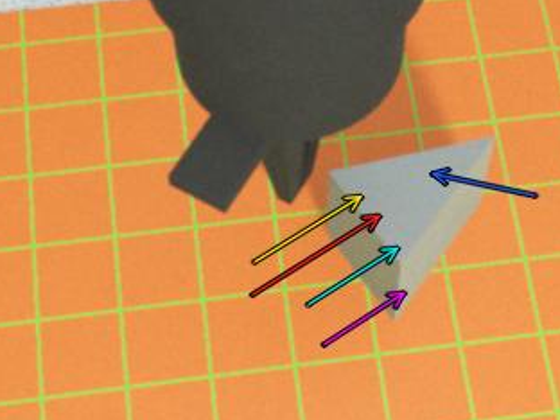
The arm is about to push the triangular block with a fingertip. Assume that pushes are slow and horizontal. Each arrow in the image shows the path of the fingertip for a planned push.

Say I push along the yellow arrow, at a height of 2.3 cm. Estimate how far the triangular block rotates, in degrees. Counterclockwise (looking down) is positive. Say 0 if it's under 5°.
-36
